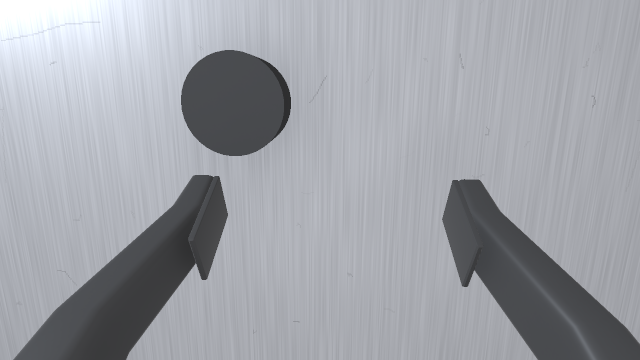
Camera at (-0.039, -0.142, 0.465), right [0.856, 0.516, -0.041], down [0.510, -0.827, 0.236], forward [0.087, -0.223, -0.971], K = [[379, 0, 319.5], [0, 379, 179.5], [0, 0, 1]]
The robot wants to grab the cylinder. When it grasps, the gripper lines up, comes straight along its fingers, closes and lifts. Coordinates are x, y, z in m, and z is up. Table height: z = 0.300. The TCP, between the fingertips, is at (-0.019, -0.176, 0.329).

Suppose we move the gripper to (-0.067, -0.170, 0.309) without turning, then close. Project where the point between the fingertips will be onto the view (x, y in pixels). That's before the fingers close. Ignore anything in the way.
(242, 110)

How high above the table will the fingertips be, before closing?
0.009 m

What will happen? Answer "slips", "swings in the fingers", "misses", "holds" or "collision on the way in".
holds

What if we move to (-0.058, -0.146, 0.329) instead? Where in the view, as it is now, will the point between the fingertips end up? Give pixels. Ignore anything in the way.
(283, 70)

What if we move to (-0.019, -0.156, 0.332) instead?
(364, 153)

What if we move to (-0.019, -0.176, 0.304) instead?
(334, 181)

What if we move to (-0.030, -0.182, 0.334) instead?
(300, 199)

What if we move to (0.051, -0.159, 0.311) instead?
(496, 235)
